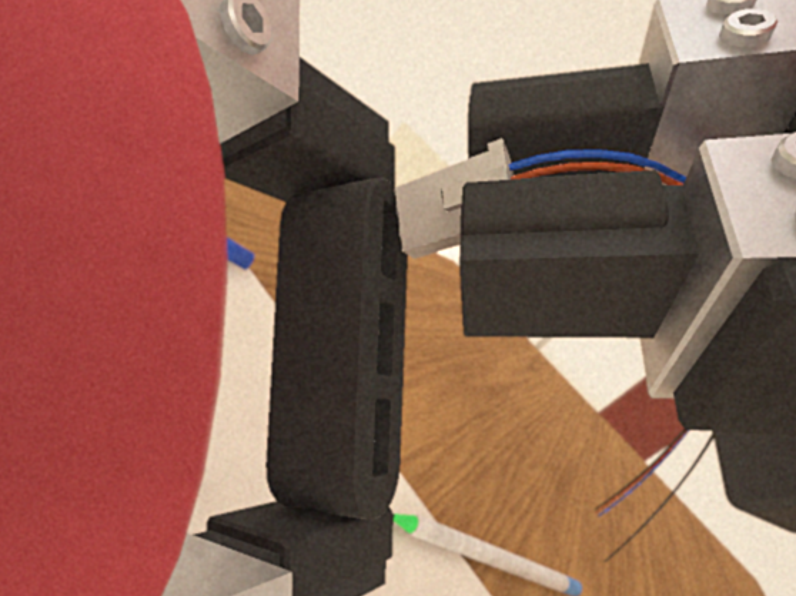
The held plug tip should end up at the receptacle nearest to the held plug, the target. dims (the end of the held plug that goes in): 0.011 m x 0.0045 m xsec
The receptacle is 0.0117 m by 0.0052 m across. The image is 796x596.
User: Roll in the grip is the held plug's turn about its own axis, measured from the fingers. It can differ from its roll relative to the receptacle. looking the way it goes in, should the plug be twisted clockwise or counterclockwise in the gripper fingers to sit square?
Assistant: clockwise
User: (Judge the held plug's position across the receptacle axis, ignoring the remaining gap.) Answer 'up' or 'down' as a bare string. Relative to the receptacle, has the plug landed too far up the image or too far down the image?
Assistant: up
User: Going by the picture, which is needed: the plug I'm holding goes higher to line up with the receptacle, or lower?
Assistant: lower
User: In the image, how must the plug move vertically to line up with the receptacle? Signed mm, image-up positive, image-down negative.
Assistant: -2 mm
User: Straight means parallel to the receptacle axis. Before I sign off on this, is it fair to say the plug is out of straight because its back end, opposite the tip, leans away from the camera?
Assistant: Yes
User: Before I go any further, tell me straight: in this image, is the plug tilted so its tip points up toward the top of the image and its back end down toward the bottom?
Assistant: No
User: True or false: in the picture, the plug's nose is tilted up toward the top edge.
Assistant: False
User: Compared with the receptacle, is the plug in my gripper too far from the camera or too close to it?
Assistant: It's too far from the camera.
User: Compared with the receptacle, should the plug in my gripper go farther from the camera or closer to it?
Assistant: It should go closer to the camera.
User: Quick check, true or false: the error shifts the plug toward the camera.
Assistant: False
